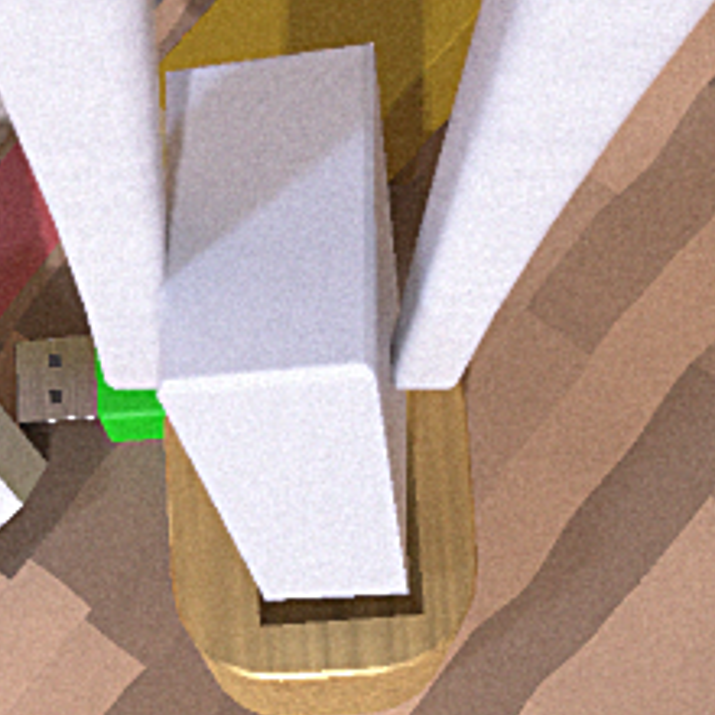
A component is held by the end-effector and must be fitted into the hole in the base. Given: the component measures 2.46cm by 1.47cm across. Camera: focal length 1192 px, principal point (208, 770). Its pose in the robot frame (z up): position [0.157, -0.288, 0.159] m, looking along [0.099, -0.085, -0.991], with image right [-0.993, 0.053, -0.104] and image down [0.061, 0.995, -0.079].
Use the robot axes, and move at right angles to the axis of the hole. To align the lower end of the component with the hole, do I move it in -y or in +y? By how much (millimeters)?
-y, 1.0 mm
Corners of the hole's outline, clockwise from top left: (245, 382), (407, 367), (424, 614), (259, 626)
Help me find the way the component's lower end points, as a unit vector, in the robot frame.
[-0.10, 0.09, -0.99]
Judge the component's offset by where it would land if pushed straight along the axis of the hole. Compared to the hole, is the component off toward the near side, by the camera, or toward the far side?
Toward the near side, 1.0 mm.
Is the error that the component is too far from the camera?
No
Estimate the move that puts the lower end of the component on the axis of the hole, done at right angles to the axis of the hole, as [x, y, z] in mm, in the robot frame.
[0.2, -1.0, 0.0]
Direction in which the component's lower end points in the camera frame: [0.21, 0.16, 0.96]
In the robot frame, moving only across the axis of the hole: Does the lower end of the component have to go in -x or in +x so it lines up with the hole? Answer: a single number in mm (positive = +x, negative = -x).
0.2
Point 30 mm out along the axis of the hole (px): (334, 390)
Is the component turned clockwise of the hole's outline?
Yes.
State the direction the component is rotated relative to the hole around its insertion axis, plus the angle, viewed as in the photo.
clockwise, 3.3°
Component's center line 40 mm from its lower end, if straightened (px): (338, 312)
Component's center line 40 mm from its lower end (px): (280, 272)
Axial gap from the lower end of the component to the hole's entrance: 6.5 mm
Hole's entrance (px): (333, 496)
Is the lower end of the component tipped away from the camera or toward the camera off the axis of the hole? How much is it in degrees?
Toward, 4.9 deg
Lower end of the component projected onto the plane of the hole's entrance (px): (336, 504)
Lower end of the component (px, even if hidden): (336, 486)
